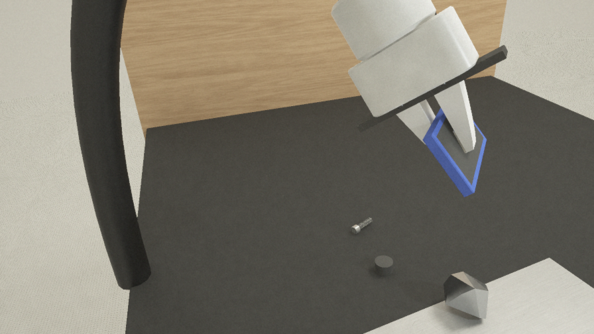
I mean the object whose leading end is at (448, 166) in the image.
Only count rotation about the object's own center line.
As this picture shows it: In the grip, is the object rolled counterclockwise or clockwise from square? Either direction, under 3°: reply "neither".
counterclockwise

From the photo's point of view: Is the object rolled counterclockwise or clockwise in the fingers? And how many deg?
6° counterclockwise

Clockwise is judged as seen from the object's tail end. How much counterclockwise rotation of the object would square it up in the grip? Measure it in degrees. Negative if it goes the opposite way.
6
